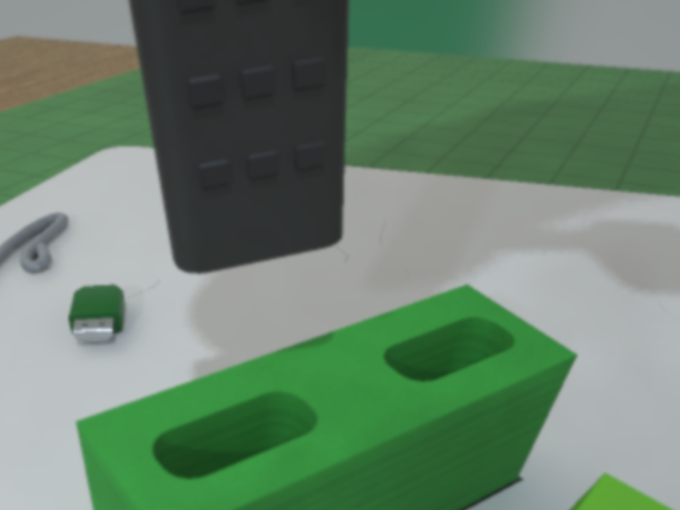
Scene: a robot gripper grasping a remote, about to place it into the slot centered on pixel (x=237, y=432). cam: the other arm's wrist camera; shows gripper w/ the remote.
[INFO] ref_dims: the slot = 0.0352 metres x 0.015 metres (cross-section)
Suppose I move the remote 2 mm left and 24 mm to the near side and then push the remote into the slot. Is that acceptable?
No. Swing the remote's tail end 7 degrees right, pivoting on its leading end. Turn it 17 degrees counterclockwise, as seen from its tail end. Then make that move, and push it straight in.
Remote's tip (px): [257, 246]
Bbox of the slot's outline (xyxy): [152, 391, 316, 478]
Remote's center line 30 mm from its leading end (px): [245, 63]
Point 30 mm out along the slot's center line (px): [242, 295]
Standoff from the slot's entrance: 27 mm
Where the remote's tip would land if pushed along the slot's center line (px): [251, 362]
